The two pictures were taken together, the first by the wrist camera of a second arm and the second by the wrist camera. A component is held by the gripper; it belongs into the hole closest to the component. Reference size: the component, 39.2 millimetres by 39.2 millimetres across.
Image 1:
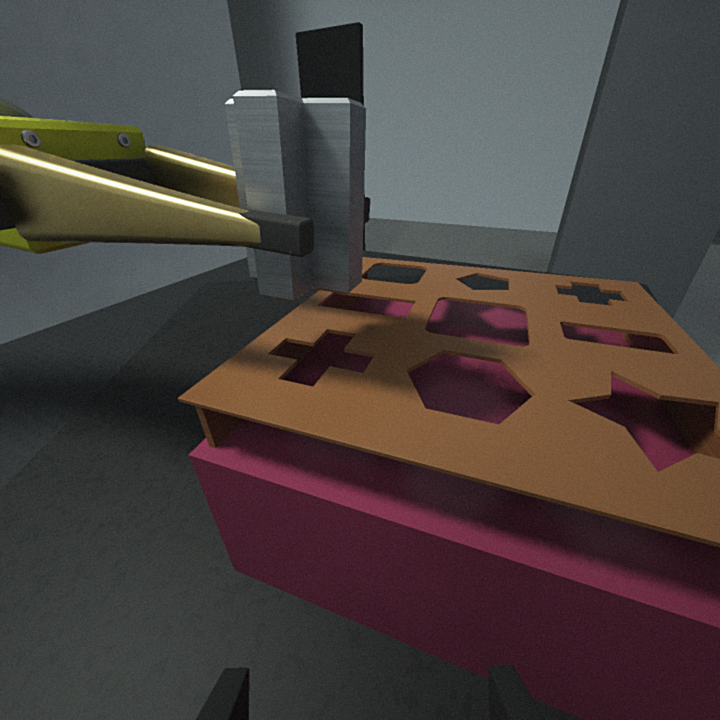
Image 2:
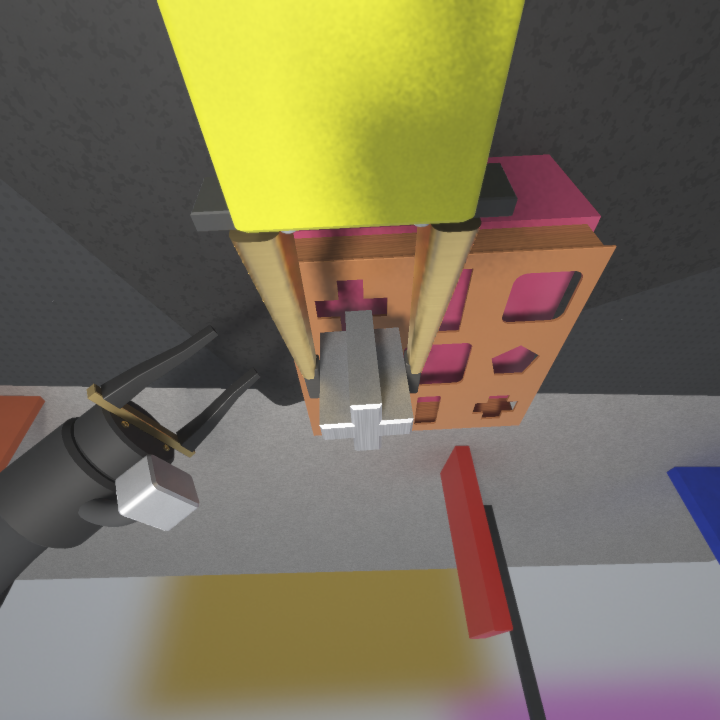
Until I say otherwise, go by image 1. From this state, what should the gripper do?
Tilt the component's rear end 2° to the left, pivoting on its leading end. Move the component 3.1 mm to the right and 6.1 mm nearer to the camera. Then slide it straight in.
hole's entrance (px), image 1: [321, 353]
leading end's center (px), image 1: [306, 282]
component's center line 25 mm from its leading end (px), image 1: [301, 209]
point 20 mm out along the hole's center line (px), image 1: [317, 307]
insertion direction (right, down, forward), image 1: [0.01, 0.86, 0.51]
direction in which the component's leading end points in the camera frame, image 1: [-0.03, 0.86, 0.50]
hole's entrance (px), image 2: [351, 308]
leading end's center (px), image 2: [359, 336]
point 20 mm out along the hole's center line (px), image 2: [352, 334]
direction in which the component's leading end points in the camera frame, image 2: [-0.06, -0.78, 0.62]
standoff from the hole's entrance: 27.6 mm
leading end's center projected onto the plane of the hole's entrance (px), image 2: [358, 300]
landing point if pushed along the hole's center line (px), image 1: [312, 347]
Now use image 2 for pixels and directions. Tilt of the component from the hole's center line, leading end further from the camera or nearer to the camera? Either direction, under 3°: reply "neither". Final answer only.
neither
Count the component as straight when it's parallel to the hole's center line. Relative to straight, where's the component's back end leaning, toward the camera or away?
It's leaning away from the camera.
